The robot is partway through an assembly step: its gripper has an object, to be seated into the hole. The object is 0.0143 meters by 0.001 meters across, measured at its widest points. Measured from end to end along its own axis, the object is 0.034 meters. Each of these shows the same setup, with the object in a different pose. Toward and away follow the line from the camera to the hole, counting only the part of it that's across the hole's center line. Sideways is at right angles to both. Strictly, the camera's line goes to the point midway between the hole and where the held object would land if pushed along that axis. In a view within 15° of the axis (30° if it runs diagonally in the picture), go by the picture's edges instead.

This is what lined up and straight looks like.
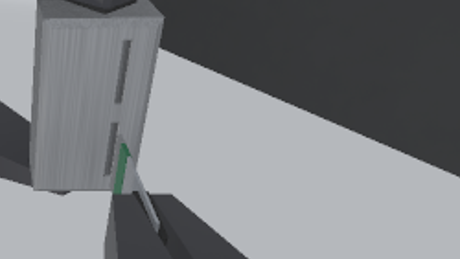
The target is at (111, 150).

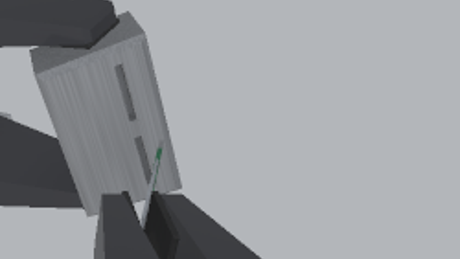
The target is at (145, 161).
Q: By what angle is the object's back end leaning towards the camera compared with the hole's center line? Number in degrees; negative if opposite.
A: 13
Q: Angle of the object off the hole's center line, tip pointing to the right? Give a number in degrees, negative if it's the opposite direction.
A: 16
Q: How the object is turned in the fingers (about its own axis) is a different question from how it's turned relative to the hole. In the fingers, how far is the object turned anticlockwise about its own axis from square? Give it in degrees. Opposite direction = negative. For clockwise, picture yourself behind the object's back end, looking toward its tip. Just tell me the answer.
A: -1
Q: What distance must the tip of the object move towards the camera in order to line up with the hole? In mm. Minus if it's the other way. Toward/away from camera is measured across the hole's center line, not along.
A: -2.9
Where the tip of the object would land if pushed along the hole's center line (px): (147, 149)

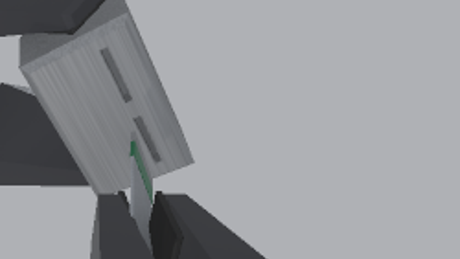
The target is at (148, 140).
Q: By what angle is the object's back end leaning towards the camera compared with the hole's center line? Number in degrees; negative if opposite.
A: 4
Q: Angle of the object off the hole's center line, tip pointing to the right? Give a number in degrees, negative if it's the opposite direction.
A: 8
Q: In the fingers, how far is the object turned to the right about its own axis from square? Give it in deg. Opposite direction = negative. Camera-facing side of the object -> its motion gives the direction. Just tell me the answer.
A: -26
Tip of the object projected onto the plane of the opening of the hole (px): (137, 141)

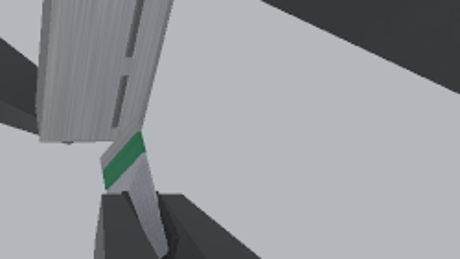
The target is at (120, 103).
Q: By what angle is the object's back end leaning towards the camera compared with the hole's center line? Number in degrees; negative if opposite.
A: -9
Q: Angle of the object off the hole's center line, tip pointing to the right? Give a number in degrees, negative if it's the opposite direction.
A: 3
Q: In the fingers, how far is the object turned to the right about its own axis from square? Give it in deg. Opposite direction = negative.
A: 22
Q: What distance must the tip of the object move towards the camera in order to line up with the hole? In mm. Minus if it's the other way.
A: 0.4
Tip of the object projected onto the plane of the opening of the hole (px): (108, 108)

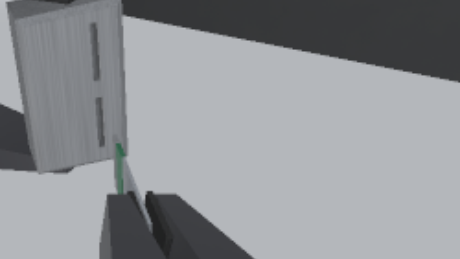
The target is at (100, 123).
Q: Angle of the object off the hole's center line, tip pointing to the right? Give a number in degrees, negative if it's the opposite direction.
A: 5
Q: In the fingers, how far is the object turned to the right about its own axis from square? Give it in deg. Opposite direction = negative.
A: -10
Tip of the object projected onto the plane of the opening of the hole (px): (94, 123)

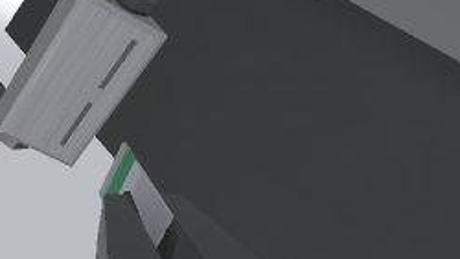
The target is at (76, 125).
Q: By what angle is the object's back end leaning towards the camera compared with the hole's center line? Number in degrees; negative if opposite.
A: 5
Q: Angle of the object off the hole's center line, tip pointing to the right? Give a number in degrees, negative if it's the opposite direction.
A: -4
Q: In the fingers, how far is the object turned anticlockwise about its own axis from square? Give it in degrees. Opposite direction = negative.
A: -18
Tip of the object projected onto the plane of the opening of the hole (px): (94, 119)

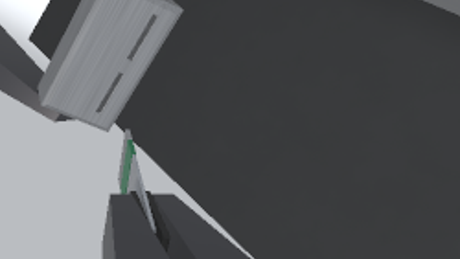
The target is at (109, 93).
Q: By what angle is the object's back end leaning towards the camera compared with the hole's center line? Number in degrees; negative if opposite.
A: -4
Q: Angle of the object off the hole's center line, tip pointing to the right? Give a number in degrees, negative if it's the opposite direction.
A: 5
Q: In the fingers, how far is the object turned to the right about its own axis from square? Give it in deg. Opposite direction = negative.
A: -2
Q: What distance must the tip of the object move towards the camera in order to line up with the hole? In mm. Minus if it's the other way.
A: -9.9
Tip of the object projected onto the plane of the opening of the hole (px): (89, 72)

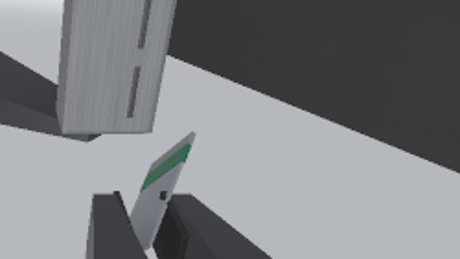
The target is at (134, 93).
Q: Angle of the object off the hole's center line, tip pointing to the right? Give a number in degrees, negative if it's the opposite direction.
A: 31
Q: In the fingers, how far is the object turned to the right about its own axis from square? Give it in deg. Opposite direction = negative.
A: 24
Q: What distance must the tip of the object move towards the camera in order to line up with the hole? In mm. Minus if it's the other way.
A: 2.0
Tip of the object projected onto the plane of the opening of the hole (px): (140, 96)
